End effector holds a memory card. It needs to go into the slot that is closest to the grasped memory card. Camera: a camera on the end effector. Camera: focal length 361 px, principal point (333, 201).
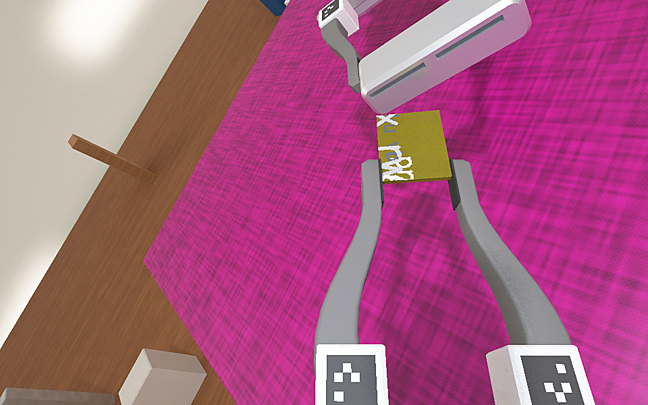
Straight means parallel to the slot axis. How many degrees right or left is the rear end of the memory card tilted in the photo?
3° left.

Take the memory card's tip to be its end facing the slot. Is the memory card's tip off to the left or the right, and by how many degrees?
The right, 3°

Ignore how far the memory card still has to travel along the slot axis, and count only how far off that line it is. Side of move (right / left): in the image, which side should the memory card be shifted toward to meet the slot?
Left

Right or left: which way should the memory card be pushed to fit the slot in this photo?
It should be pushed to the left.

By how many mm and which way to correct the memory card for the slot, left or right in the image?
1.4 mm left

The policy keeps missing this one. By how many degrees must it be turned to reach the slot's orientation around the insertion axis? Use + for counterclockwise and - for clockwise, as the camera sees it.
29°

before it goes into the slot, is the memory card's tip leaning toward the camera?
yes

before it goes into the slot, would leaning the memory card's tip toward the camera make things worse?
yes

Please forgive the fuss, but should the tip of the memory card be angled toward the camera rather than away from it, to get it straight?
No

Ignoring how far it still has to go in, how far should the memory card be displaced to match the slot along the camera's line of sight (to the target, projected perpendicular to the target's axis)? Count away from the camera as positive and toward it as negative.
-7.5 mm

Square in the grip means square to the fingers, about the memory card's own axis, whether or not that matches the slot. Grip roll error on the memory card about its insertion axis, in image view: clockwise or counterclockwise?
counterclockwise
